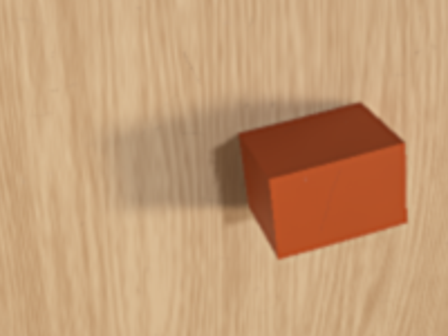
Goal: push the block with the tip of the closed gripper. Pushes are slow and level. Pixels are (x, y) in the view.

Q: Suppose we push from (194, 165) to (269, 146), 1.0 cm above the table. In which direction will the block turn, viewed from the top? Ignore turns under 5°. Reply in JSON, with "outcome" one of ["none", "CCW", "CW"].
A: {"outcome": "CW"}
